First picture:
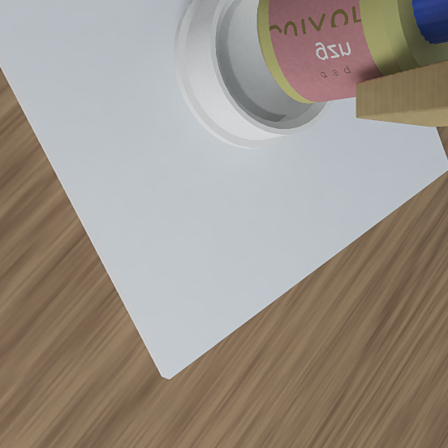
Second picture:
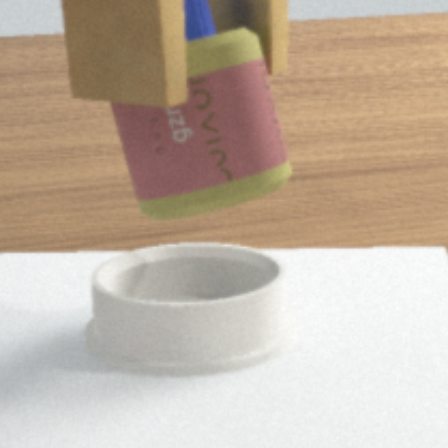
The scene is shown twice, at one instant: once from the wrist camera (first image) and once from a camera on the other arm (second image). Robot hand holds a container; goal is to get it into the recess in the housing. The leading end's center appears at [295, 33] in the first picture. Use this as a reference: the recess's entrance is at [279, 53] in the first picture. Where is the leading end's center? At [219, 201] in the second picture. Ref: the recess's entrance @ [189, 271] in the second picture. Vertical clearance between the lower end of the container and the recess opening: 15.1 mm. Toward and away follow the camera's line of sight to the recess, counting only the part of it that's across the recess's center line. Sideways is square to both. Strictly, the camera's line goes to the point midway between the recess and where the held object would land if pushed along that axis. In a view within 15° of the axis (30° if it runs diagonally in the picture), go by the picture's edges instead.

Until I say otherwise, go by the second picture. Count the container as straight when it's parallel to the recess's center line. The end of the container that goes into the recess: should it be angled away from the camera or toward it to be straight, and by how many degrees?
Away from the camera, 9°
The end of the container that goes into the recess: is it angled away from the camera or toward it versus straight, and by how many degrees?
Toward the camera, 9°
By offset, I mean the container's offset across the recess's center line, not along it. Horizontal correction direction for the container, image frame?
left
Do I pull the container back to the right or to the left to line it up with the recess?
left
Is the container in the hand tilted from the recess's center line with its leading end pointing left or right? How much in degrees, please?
right, 13 degrees
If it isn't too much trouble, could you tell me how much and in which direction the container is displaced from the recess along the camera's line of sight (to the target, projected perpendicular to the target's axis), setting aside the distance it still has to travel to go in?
3.9 mm toward the camera
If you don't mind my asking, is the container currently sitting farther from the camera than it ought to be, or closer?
closer
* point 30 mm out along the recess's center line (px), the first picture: [371, 20]
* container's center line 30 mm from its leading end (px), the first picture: [428, 3]
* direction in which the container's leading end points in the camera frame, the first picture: [-0.74, -0.01, 0.67]
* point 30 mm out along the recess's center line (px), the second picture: [182, 121]
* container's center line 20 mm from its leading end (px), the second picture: [191, 99]
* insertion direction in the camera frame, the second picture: [0.02, 0.95, 0.30]
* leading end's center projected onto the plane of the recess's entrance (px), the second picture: [221, 276]
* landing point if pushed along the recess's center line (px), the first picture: [254, 49]
